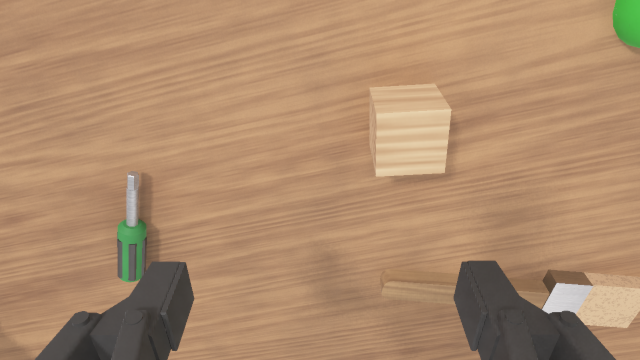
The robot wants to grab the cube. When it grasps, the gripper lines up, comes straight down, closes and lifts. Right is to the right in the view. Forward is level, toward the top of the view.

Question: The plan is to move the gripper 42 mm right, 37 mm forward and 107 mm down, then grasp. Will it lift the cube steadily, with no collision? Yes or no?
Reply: No

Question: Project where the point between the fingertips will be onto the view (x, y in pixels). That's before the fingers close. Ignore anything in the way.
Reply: (405, 72)
